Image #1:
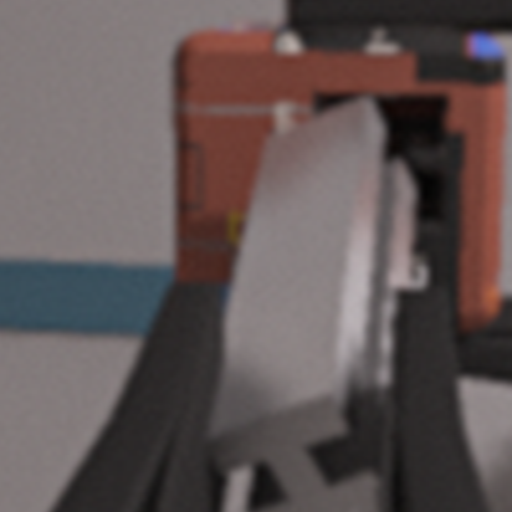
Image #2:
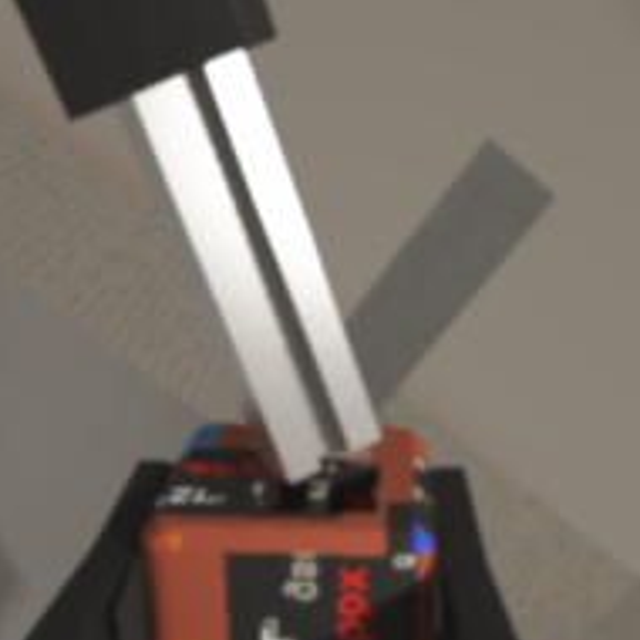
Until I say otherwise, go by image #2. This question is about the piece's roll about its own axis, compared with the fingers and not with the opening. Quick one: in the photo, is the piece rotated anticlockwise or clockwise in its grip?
It's rotated anticlockwise in its grip.

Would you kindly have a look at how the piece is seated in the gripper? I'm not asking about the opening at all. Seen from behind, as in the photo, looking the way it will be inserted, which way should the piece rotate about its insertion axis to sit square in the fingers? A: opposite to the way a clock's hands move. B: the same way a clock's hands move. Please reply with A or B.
B

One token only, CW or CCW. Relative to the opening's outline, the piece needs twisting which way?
CW

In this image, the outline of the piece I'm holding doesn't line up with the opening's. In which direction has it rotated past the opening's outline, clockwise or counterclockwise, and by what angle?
Counterclockwise, 24.7°.

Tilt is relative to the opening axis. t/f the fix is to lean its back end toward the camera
true

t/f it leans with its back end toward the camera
false

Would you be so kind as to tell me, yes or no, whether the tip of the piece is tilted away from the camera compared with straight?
No

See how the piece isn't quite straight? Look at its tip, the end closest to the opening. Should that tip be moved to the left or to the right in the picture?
Left

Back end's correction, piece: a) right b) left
a

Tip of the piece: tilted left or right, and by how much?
Right by 20.2°

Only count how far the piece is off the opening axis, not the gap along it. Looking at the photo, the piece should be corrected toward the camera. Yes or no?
Yes

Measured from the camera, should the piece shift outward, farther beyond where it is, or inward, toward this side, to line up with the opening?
Inward

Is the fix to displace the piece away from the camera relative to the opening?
No
